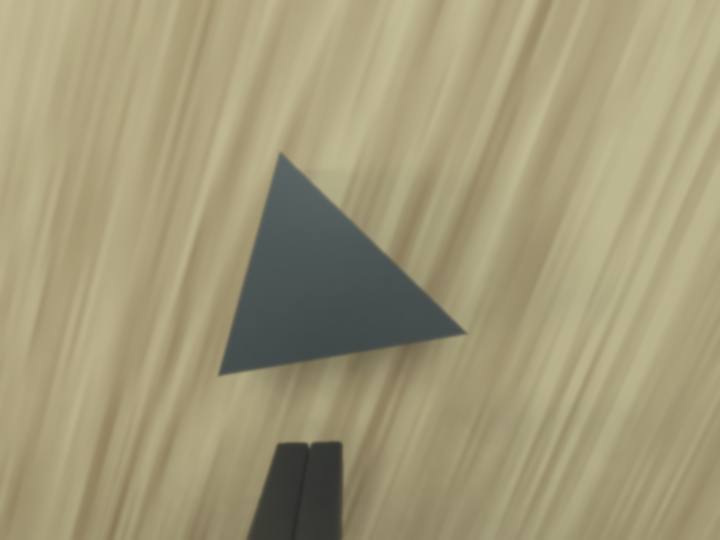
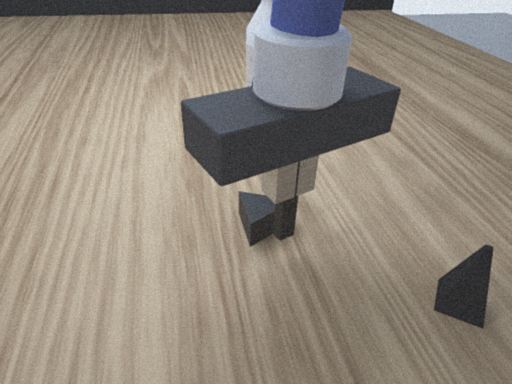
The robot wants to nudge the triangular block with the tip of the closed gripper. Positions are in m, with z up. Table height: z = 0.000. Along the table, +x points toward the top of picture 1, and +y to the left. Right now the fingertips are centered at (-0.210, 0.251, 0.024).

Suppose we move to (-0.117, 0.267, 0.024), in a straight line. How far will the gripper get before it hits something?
About 0.021 m

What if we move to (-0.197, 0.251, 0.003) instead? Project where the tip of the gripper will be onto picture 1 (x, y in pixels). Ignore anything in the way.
(318, 373)

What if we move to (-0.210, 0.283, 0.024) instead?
(176, 460)

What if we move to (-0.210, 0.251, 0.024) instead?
(312, 458)

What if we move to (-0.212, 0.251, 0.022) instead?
(312, 457)

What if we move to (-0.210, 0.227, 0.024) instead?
(409, 456)
